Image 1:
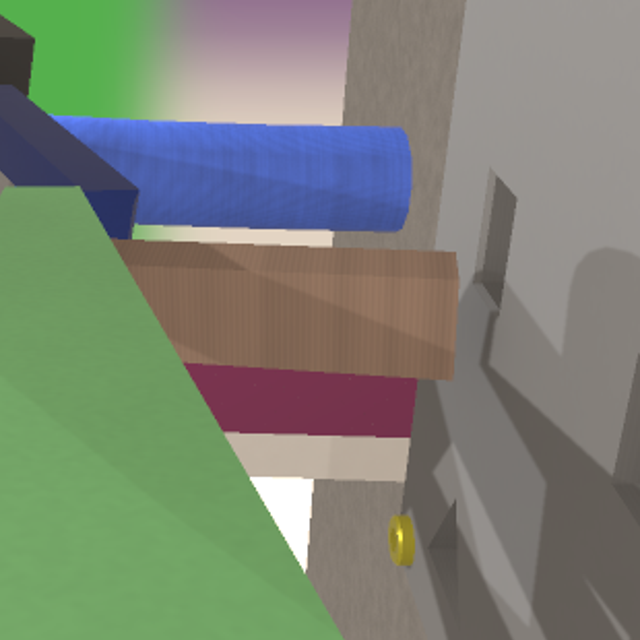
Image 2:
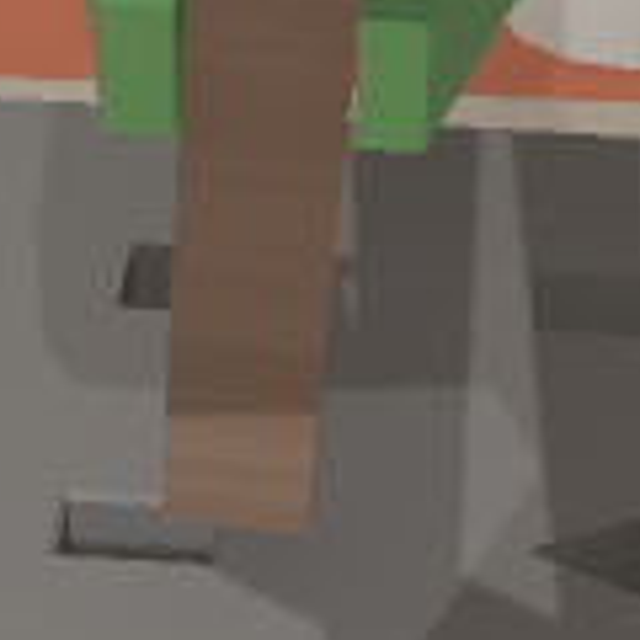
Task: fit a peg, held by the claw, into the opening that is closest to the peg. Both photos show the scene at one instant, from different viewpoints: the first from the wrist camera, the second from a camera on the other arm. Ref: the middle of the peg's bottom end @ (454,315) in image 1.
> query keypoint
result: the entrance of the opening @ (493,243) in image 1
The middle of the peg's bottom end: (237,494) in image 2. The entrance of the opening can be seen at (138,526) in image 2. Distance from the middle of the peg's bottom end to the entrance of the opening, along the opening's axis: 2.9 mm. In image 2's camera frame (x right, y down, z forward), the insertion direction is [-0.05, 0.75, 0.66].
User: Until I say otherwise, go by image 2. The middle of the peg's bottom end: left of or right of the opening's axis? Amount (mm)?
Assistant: Right, 7.4 mm

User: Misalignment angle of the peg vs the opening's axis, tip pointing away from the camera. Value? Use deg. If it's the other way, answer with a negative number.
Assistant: 12

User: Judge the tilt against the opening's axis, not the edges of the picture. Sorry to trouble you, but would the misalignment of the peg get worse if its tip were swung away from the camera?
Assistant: Yes

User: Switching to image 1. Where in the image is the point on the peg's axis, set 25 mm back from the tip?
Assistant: (197,302)

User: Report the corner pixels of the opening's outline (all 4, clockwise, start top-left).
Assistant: (490,174), (514,201), (496,315), (475,281)

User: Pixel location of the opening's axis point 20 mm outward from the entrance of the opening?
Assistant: (280,239)

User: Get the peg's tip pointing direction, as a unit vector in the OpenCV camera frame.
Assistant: [0.96, 0.03, -0.28]

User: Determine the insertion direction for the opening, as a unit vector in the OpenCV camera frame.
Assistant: [1.00, 0.02, -0.07]

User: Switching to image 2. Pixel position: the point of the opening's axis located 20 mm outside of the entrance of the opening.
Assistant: (132,293)

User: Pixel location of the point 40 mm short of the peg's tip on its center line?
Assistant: (270,59)

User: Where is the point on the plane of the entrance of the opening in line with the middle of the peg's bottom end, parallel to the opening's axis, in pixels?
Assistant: (236,526)

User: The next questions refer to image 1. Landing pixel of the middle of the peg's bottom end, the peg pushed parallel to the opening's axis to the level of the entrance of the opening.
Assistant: (485,316)
